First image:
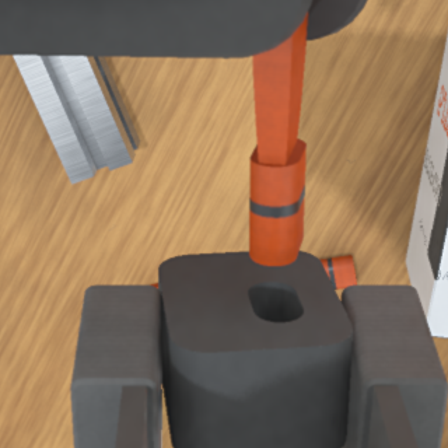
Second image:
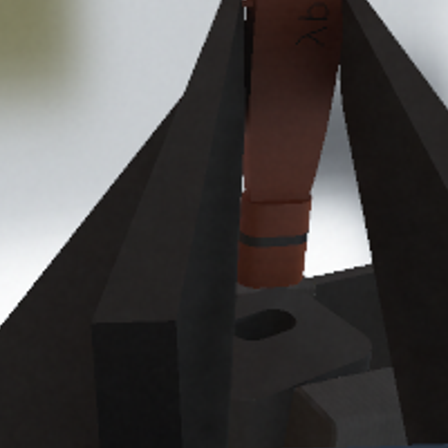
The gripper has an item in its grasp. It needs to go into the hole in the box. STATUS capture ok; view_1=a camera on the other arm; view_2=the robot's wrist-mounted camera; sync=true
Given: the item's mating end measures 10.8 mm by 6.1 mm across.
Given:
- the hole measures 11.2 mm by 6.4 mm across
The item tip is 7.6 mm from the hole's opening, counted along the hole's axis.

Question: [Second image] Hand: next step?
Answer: Twist the item 20 degrees anticlockwise, as seen from its back end. Then guide it straight in.

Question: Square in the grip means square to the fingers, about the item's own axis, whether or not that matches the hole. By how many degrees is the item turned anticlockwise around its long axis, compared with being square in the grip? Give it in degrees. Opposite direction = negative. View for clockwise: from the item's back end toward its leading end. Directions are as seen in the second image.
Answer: 17
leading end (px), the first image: (276, 248)
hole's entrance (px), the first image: (275, 301)
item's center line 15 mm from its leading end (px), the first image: (278, 136)
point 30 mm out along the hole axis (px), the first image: (280, 77)
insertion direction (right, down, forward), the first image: [0.01, 0.92, 0.40]
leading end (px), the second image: (268, 277)
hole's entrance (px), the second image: (263, 324)
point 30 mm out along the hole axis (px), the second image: (281, 136)
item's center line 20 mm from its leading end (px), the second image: (281, 151)
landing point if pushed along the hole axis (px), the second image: (263, 324)
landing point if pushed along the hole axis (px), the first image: (275, 301)
